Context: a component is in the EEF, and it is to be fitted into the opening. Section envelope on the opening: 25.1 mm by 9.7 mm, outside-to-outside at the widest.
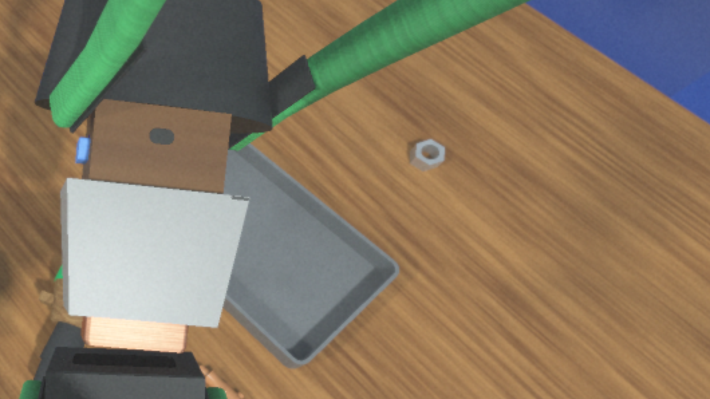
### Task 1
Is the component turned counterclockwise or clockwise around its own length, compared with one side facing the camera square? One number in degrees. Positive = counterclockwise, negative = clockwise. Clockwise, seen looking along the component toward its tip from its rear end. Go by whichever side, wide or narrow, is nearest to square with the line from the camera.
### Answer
11.7
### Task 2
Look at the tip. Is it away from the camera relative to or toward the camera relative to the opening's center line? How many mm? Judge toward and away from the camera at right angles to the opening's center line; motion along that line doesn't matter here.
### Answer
toward, 4.3 mm
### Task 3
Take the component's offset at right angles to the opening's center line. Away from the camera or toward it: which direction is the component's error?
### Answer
Toward the camera.
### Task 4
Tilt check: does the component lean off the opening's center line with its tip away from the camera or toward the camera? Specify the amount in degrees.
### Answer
toward, 6.5 degrees
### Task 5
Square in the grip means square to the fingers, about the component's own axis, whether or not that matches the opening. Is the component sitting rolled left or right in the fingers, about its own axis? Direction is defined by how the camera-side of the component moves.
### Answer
left
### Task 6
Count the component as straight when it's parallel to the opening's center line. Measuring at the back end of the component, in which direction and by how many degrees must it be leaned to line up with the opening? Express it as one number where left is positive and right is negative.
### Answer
+3.9°
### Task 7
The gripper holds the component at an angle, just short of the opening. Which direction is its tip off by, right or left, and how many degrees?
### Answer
Left, 3.9 degrees
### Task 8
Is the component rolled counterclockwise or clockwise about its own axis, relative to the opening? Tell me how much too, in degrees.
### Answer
counterclockwise, 8.6 degrees
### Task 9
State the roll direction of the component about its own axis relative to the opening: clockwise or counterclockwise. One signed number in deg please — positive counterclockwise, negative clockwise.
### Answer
8.6
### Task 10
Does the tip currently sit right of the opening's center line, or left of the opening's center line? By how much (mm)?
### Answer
right, 1.9 mm
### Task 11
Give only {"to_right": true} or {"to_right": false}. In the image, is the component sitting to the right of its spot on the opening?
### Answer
{"to_right": true}
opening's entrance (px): (123, 360)
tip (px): (132, 345)
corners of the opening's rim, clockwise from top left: (74, 352), (172, 356), (177, 368), (71, 364)
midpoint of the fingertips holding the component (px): (150, 128)
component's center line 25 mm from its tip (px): (142, 241)
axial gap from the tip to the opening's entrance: 4.9 mm
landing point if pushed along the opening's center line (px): (131, 365)
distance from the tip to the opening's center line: 4.7 mm
